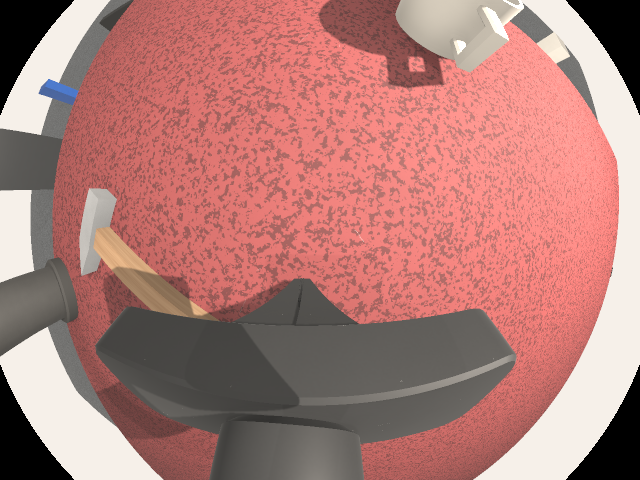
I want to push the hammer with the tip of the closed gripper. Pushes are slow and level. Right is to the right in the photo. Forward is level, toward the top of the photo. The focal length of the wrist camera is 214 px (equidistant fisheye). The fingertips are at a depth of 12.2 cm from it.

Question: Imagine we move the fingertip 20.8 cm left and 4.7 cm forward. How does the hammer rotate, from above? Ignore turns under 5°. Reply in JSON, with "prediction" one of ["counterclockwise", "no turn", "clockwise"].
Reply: {"prediction": "counterclockwise"}
